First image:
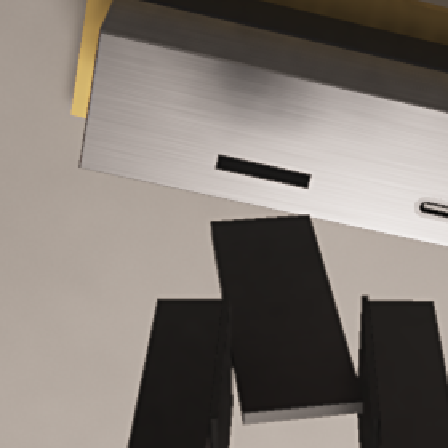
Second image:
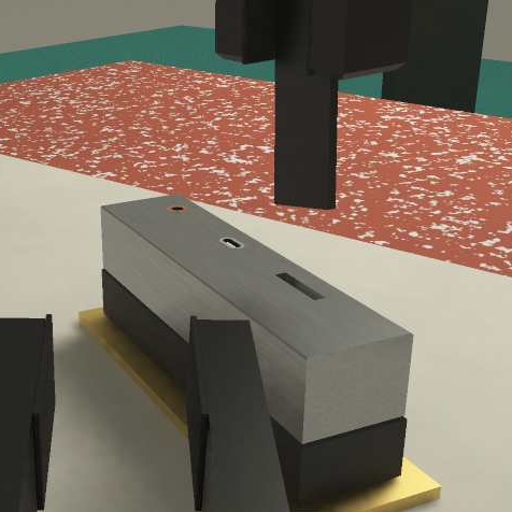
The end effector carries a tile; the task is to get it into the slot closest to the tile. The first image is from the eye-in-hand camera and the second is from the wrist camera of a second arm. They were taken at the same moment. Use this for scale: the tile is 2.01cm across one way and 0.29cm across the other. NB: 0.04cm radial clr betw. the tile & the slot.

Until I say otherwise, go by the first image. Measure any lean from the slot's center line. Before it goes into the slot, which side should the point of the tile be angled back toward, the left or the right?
It should be angled back toward the right.

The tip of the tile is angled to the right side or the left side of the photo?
It is angled to the left side.

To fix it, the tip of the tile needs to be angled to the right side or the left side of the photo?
It needs to be angled to the right side.

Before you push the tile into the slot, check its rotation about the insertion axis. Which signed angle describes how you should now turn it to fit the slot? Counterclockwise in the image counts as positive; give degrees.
-13°

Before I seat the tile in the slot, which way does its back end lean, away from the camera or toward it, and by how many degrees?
Away from the camera, by 6 degrees.

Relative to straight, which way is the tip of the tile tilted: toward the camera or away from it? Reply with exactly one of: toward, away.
toward

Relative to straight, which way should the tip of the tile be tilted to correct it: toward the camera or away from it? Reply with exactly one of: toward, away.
away
